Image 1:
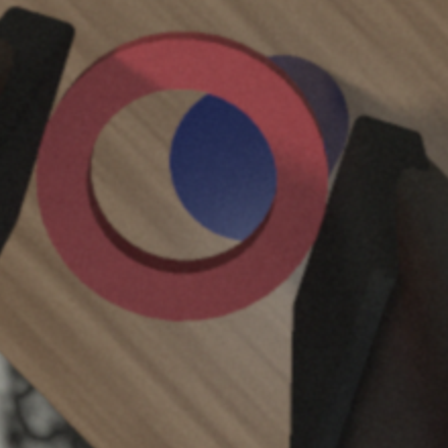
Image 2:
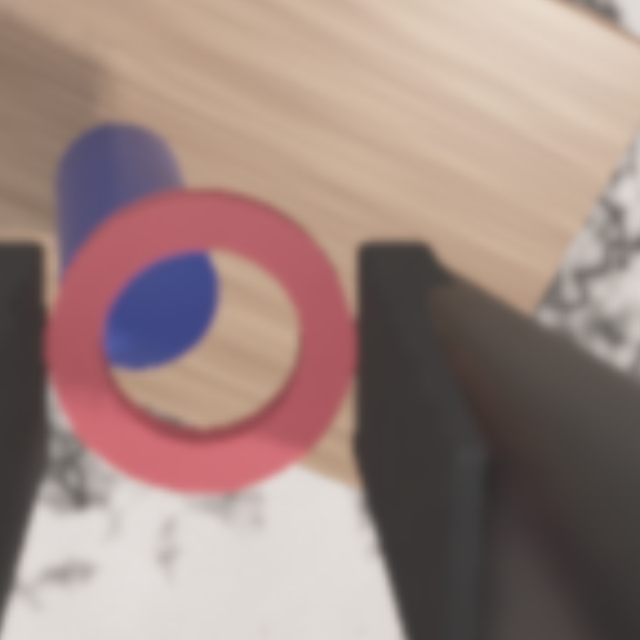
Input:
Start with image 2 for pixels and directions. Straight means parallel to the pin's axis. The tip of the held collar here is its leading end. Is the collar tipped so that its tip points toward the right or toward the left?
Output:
Its tip points toward the right.
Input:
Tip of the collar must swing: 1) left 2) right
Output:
1
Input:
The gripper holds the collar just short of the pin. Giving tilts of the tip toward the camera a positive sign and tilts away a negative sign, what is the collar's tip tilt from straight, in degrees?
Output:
-7°
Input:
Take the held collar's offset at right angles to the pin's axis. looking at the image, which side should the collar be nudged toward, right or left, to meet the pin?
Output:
left
